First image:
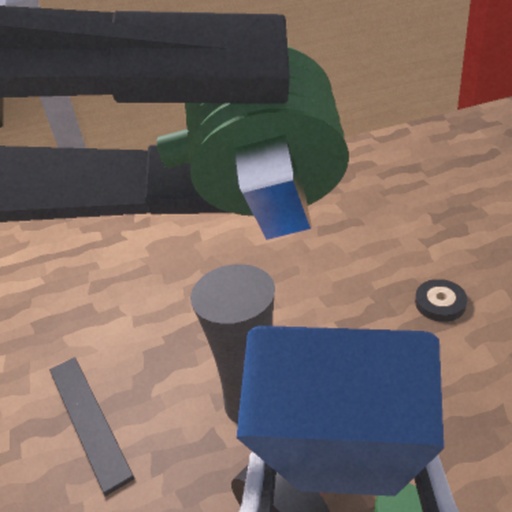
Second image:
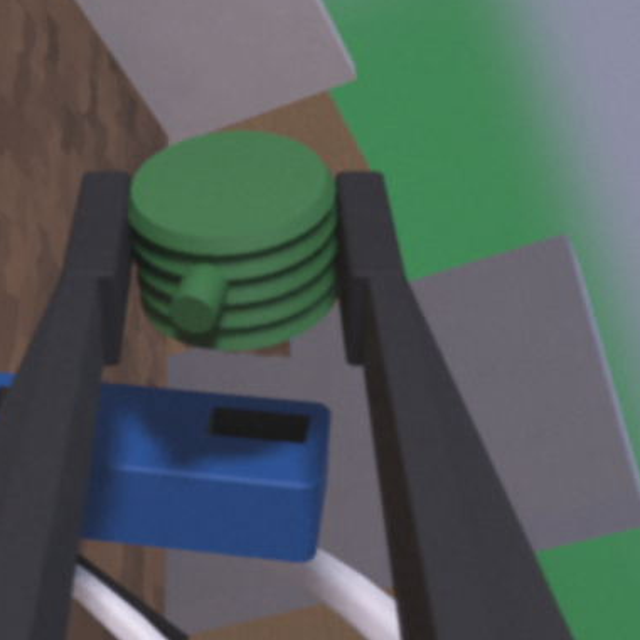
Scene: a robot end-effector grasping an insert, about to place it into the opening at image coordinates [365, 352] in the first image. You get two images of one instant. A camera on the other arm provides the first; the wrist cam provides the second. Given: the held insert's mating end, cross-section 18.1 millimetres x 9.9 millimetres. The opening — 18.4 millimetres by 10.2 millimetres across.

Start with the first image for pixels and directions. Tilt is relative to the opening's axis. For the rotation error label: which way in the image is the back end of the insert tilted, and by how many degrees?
Left, 13°
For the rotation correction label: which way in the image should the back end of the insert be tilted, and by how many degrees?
Right, 13°
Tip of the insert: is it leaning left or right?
Right.
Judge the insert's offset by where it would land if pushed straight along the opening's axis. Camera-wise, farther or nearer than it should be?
Farther
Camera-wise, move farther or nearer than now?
Nearer
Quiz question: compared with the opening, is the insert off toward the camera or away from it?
Away from it
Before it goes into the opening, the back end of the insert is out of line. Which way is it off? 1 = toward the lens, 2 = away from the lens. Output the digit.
2
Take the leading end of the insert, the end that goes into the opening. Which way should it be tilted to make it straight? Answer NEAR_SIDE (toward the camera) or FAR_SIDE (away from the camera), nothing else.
FAR_SIDE
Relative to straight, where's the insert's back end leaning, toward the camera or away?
It's leaning away from the camera.
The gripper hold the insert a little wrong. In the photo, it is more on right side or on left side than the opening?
Left side
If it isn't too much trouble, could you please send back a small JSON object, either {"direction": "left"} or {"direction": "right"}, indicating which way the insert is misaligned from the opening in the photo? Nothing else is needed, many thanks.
{"direction": "left"}
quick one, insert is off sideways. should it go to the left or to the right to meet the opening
to the right
